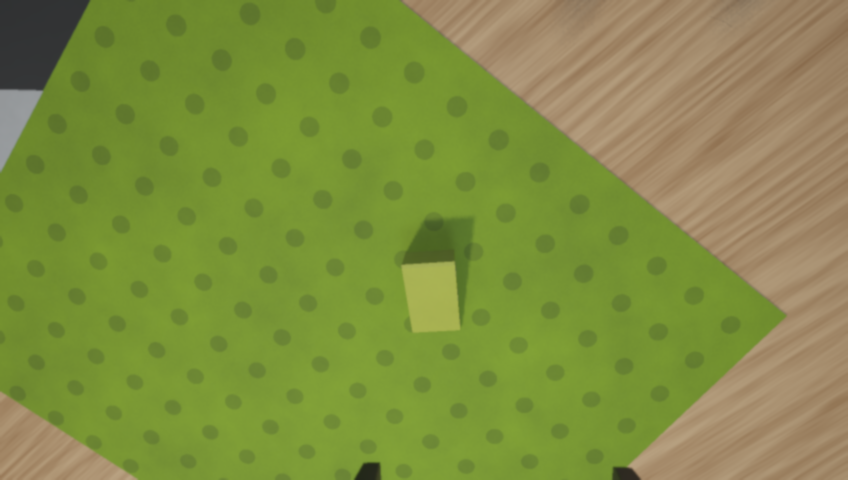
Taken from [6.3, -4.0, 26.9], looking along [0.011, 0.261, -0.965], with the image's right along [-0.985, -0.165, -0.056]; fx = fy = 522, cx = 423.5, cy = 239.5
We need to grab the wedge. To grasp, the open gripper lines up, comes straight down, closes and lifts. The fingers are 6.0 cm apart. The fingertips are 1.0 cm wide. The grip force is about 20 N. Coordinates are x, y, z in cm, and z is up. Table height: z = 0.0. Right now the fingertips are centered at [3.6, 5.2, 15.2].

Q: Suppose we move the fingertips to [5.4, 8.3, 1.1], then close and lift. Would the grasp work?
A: No
